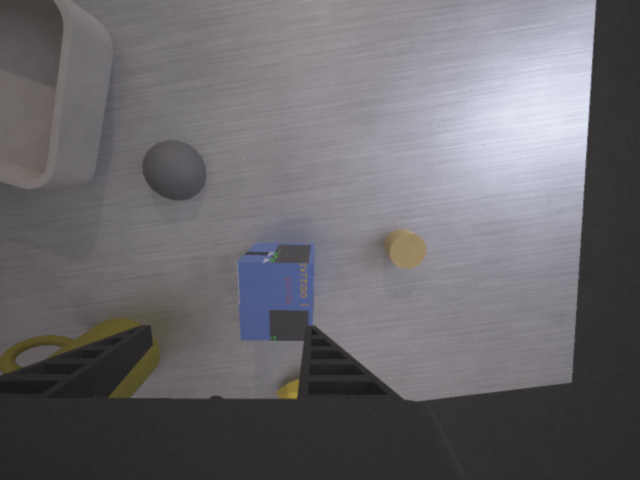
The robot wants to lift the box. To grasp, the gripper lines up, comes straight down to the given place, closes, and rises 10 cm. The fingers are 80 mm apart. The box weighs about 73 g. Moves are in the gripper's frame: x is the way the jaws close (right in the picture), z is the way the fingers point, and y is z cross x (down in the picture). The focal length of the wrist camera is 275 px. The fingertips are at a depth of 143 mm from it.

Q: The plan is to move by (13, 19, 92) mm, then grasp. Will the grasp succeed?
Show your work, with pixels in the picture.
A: Open fingertips: (233, 295) and (325, 295)
Their height above the table: 57 mm
Way in: clear.
The fingers overlap it by 11 mm from their tips.
Width at the pads: 60 mm
Once gripped, the pads press on it head-on.
Weight: about 73 g
Center of mass: (281, 287), 3 mm horizontally from the middle of where it's gripped
The pads can hold that.
Answer: Yes.

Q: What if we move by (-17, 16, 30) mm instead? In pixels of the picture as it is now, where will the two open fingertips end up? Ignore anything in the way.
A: (157, 331) and (282, 331)

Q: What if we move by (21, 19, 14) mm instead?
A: (206, 351) and (343, 351)
